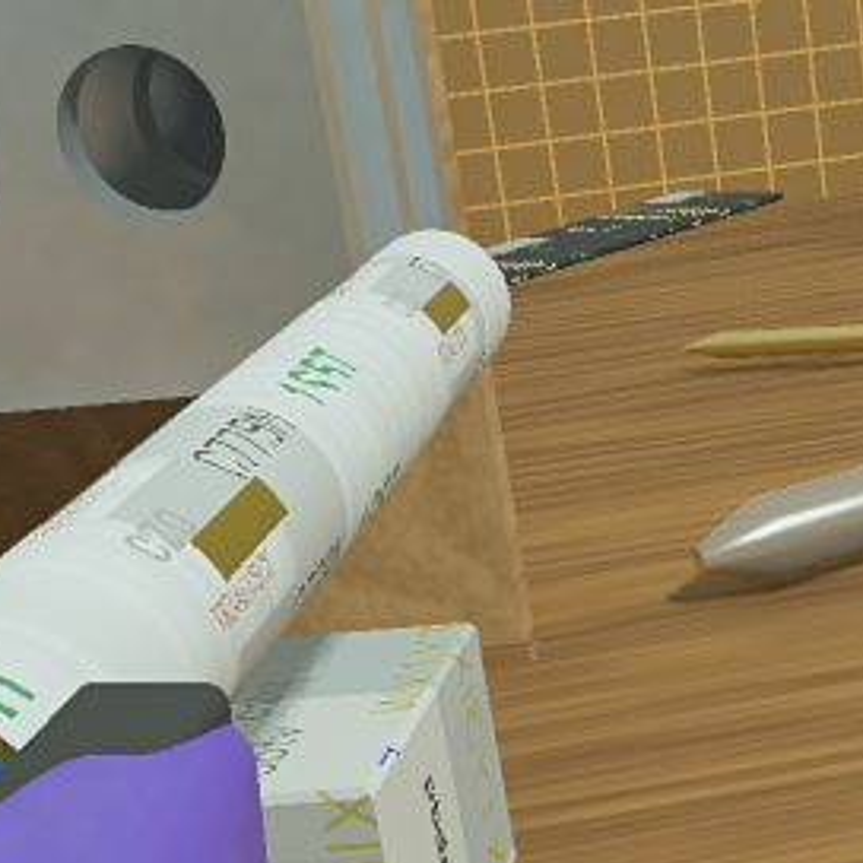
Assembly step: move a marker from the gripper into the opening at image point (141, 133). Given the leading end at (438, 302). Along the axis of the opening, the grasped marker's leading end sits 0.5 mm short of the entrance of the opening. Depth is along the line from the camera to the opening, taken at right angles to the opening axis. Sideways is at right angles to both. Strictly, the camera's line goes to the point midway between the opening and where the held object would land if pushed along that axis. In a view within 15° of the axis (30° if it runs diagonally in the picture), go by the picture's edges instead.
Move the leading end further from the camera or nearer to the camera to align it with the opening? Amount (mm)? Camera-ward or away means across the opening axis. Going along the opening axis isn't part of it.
further, 15 mm
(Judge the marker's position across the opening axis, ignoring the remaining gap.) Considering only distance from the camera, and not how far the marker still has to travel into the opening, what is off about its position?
It is too close to the camera
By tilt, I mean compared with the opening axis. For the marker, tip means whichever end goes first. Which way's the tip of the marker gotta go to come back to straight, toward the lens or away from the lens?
Toward
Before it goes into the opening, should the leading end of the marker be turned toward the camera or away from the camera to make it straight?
toward
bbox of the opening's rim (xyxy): [57, 44, 225, 220]
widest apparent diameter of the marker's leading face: 127 px
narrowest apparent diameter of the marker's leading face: 118 px
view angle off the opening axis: 21°
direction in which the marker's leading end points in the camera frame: [0.00, -0.37, 0.93]
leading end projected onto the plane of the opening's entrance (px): (439, 301)
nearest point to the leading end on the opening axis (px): (139, 134)
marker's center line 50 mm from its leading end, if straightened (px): (268, 456)
